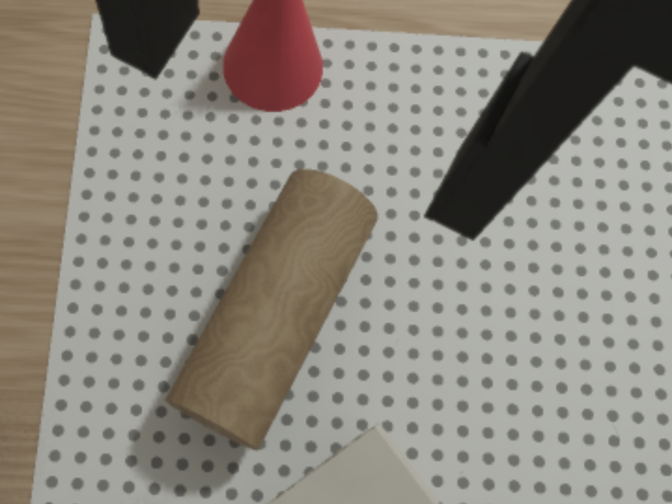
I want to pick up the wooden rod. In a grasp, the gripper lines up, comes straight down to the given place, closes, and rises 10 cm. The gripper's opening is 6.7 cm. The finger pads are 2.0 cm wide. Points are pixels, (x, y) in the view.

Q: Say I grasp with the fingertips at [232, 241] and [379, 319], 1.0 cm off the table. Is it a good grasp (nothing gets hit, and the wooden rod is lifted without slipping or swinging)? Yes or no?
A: Yes
